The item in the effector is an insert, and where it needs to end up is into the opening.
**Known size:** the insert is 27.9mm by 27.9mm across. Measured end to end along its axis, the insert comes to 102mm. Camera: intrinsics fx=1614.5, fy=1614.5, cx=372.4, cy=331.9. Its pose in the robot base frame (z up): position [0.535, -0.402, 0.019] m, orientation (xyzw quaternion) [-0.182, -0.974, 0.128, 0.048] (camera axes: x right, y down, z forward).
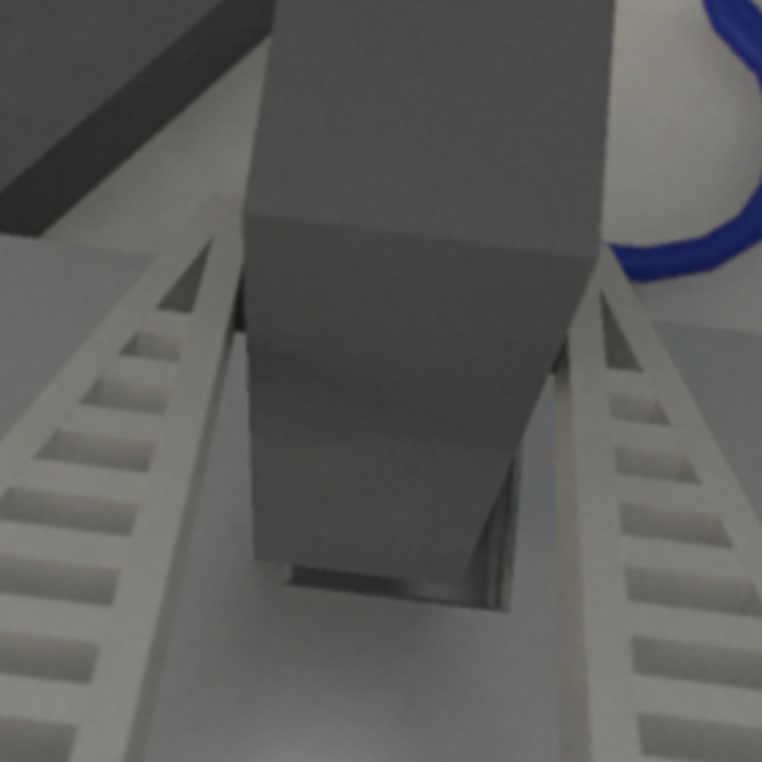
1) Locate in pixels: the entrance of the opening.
[407, 489]
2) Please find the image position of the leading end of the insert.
[367, 475]
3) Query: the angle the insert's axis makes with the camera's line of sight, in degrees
18.3
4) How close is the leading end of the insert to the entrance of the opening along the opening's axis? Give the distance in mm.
3.0 mm
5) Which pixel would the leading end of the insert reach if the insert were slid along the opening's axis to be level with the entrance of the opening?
[366, 482]
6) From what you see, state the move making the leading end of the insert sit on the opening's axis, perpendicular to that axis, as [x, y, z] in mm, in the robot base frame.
[-5.1, 3.1, 0.0]
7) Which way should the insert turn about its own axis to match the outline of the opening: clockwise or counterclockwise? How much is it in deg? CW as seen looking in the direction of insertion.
0.0 deg
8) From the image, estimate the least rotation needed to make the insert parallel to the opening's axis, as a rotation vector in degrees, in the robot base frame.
[0, 0, 0]
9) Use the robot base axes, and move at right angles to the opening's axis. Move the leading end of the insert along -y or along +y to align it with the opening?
+y
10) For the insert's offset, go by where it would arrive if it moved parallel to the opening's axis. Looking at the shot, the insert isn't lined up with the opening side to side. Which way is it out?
Left
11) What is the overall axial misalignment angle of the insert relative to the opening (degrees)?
0.2
